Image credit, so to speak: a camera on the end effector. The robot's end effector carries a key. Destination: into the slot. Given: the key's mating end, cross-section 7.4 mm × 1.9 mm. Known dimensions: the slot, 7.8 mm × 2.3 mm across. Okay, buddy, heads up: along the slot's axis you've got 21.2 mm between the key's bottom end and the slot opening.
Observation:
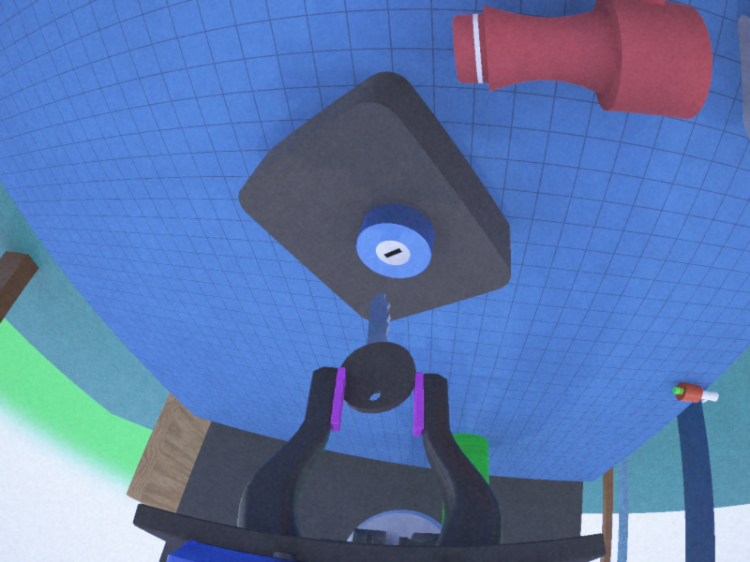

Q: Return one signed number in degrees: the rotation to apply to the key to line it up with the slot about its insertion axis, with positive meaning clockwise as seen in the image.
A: -22
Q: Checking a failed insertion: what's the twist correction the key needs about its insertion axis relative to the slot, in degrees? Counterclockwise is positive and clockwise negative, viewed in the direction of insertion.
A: 22°
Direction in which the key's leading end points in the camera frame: [0.06, -0.69, 0.72]
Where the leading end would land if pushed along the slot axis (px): (393, 253)
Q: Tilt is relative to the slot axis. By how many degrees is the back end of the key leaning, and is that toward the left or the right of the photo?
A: 8°, toward the right.
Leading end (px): (382, 295)
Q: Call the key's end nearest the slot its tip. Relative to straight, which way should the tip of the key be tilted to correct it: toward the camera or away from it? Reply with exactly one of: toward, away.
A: toward
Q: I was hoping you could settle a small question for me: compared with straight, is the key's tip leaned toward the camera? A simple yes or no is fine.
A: No
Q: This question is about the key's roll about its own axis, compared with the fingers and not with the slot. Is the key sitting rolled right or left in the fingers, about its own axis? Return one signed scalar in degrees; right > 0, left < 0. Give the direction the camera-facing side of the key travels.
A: -17
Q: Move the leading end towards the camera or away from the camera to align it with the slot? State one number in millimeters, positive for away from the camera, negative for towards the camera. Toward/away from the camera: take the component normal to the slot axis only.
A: 0.0
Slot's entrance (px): (392, 253)
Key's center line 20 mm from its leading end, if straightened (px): (369, 342)
